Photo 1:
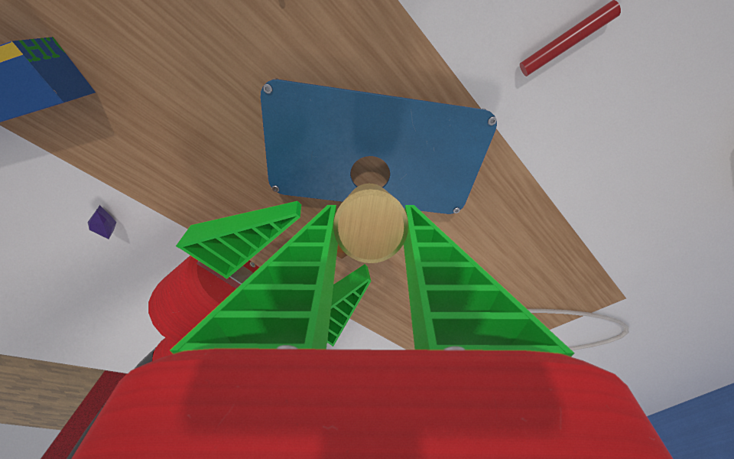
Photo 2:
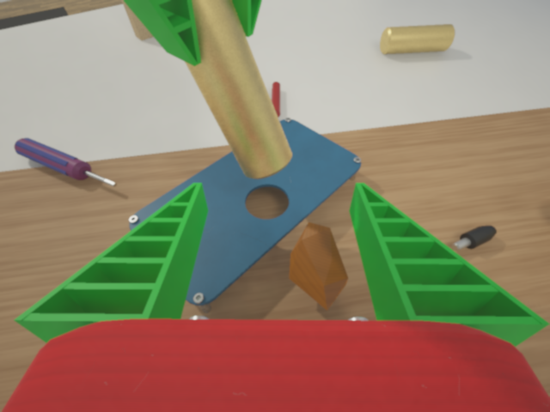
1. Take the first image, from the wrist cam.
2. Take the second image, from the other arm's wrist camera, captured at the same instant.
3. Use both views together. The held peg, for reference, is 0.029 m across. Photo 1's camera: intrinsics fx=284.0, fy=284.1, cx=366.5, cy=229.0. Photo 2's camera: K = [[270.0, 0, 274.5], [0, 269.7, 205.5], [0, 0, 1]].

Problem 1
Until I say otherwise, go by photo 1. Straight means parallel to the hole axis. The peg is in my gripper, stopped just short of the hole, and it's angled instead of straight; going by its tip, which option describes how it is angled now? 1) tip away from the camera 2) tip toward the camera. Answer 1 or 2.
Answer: 1
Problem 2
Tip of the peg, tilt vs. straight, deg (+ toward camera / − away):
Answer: -27°
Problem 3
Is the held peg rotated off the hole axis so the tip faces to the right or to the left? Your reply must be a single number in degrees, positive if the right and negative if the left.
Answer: -1
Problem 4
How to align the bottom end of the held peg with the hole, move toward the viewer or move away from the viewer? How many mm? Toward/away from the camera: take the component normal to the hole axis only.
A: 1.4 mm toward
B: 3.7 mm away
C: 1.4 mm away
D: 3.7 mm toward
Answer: D
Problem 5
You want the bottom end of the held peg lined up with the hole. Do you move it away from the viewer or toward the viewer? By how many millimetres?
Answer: toward, 3.7 mm
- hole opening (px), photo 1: [370, 174]
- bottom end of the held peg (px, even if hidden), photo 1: [369, 205]
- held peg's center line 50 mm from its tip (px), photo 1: [370, 216]
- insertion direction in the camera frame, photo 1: [0.01, -0.62, 0.78]
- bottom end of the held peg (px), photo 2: [269, 166]
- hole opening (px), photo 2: [267, 200]
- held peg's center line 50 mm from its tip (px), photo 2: [227, 76]
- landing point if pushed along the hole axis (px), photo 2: [271, 203]
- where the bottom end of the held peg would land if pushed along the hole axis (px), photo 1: [369, 179]
